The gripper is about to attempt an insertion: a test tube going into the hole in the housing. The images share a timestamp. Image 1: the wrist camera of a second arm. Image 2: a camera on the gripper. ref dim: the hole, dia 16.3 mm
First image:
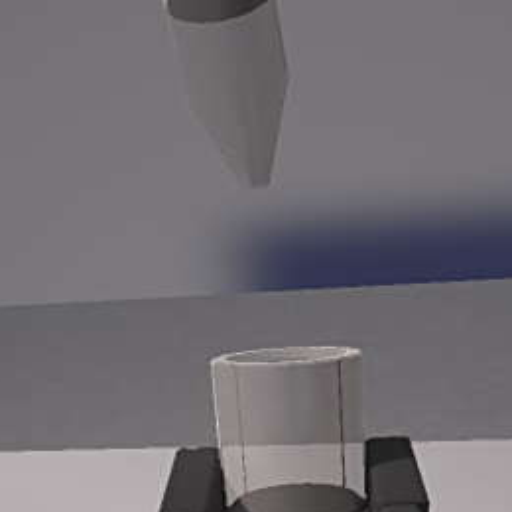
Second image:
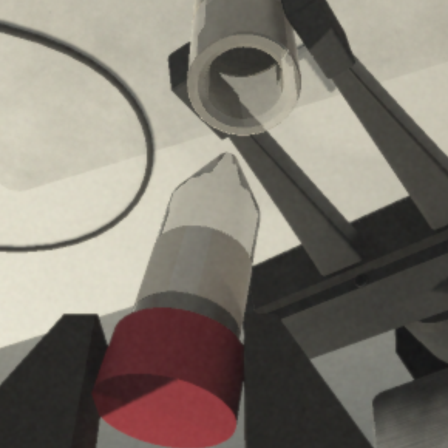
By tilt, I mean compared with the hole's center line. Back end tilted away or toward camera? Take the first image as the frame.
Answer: away
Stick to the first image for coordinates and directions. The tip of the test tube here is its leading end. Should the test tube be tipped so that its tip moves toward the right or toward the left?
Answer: Its tip should move toward the left.
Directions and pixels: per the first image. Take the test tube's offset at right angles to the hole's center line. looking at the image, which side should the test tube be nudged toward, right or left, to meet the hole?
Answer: right
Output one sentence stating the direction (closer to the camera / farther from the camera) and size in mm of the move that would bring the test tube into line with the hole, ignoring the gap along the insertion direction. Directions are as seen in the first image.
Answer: Move it 1.8 mm closer to the camera.
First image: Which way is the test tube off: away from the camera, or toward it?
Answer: away
